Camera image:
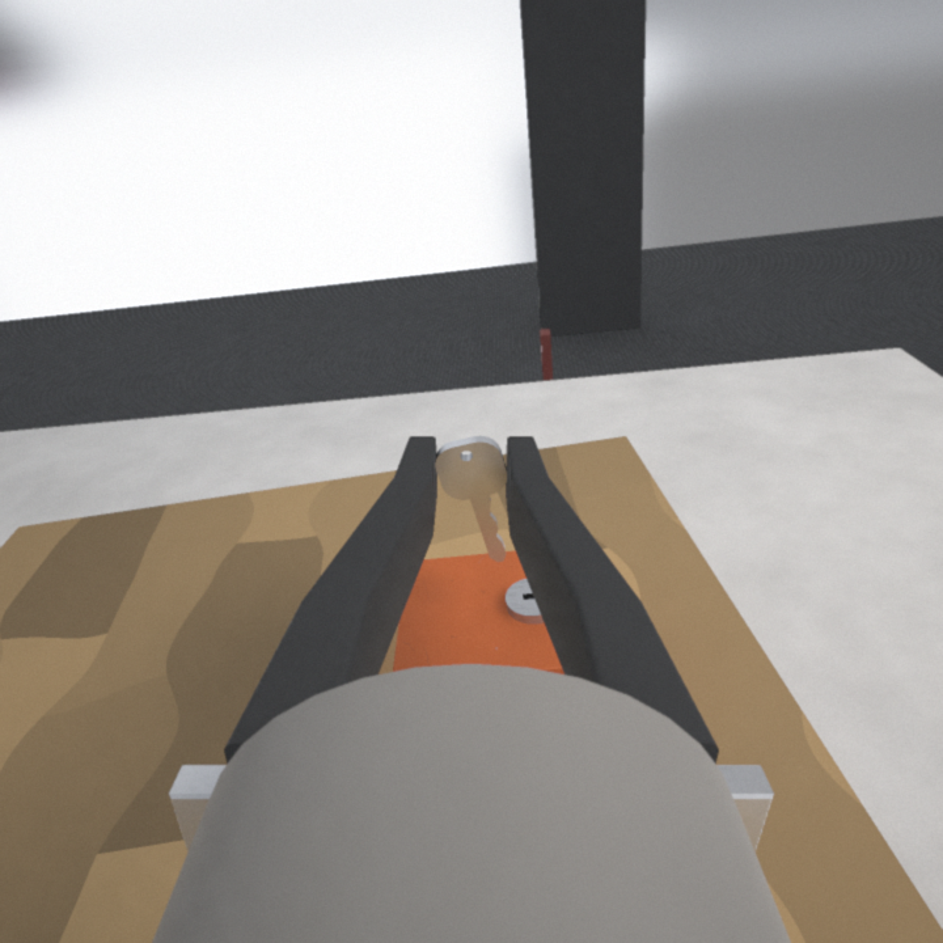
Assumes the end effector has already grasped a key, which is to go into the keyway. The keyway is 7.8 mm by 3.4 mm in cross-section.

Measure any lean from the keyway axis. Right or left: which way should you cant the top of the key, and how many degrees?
Right, 8 degrees
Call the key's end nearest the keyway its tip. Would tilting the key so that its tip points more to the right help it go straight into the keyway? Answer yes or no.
no
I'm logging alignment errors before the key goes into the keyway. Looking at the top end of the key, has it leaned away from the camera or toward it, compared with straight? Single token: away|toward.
toward
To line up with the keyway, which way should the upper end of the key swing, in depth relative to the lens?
Away from the lens
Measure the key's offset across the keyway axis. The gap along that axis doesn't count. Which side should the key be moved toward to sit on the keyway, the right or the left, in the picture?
right
